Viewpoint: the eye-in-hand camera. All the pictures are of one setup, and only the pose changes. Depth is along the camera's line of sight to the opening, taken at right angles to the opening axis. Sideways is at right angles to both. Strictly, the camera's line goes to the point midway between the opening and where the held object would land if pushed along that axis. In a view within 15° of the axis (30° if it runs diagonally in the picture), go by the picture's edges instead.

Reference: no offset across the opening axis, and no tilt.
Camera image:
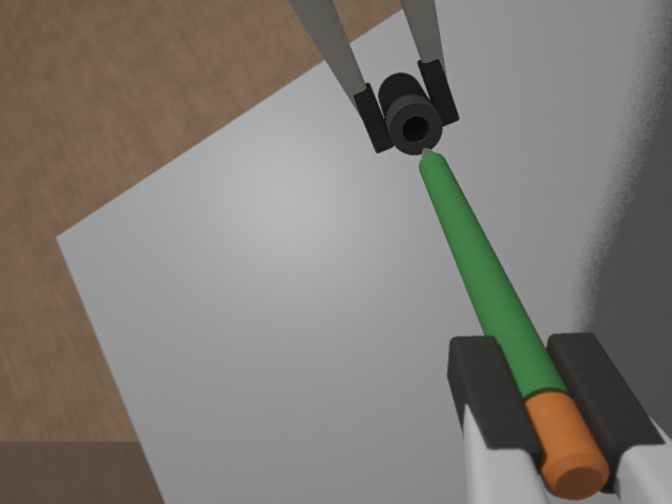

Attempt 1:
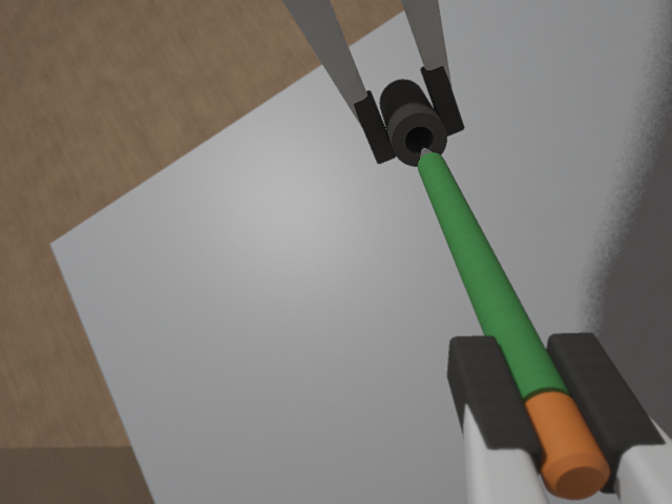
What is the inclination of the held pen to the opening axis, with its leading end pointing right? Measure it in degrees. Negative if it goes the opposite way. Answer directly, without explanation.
0
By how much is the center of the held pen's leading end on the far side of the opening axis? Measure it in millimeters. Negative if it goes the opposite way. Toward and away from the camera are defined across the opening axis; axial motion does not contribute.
-0.2
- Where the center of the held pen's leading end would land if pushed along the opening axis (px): (419, 139)
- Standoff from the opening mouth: 7.2 mm

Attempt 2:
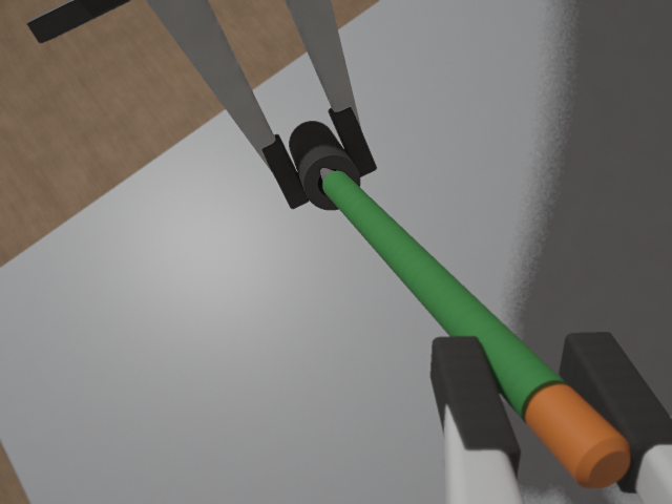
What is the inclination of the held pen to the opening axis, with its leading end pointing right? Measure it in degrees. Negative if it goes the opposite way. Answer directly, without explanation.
-7
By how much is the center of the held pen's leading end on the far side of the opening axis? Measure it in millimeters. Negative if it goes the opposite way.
-5.9
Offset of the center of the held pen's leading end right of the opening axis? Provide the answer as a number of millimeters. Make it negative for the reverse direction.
-1.1
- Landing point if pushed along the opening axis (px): (320, 167)
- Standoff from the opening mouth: 0.2 mm

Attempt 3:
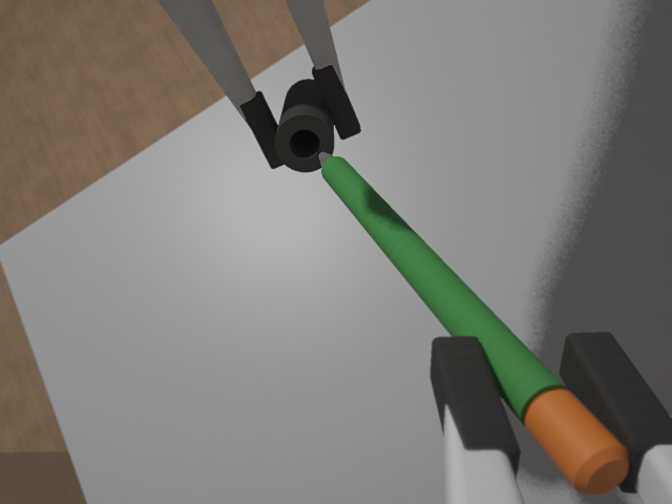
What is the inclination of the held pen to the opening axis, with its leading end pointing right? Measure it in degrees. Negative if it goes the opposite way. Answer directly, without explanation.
-17
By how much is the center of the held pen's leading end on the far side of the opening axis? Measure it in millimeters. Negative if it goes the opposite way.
1.6
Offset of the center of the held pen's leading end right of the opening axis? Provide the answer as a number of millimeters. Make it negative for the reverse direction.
4.0
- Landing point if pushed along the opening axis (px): (318, 151)
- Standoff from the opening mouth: 0.3 mm

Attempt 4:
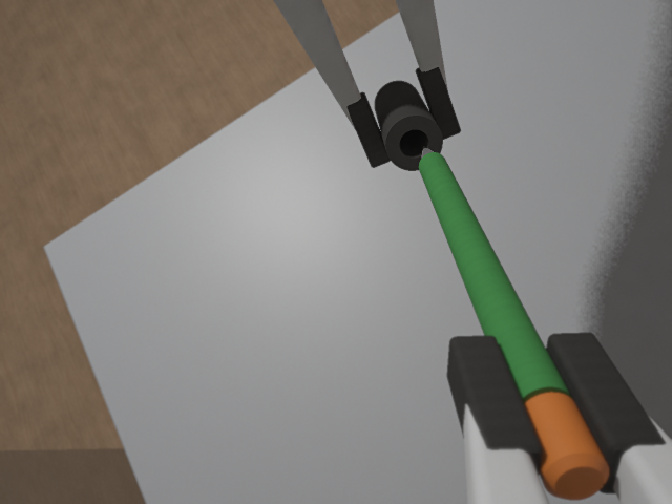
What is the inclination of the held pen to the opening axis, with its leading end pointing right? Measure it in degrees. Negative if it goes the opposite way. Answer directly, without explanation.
0
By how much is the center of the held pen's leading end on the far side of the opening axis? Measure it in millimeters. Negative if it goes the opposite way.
1.4
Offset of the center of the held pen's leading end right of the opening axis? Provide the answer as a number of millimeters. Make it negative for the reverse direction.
2.1
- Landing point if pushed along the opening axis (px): (423, 145)
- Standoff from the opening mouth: 2.1 mm

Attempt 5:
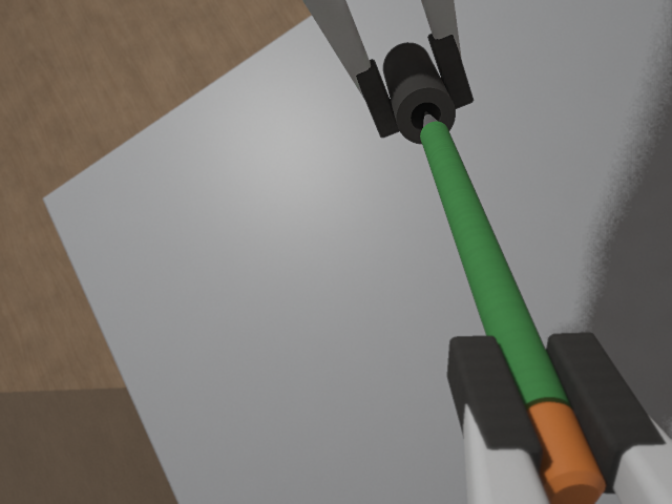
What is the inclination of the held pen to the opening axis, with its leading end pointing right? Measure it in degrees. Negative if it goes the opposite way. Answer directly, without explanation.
0
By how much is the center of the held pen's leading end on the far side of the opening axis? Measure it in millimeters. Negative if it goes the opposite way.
-1.3
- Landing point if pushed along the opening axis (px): (425, 112)
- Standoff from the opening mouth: 0.6 mm
